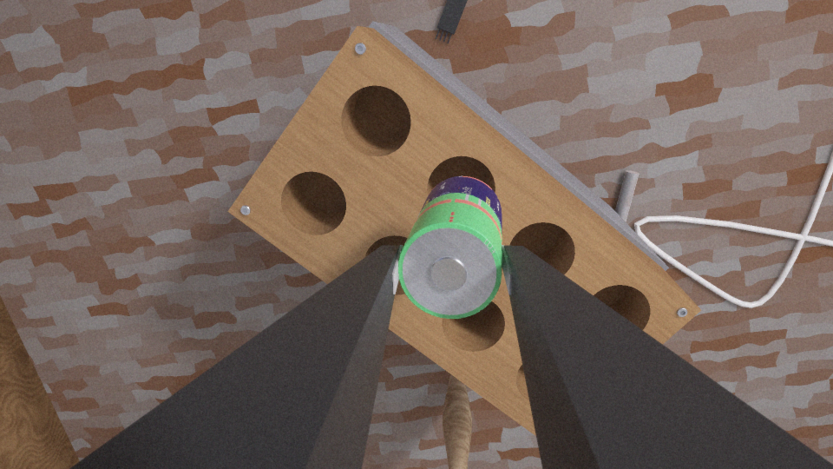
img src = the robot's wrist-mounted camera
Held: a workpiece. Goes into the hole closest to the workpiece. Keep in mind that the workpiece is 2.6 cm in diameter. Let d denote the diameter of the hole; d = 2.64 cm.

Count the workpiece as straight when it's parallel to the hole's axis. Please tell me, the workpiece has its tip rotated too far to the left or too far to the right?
Too far to the right.
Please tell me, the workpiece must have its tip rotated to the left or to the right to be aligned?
To the left.
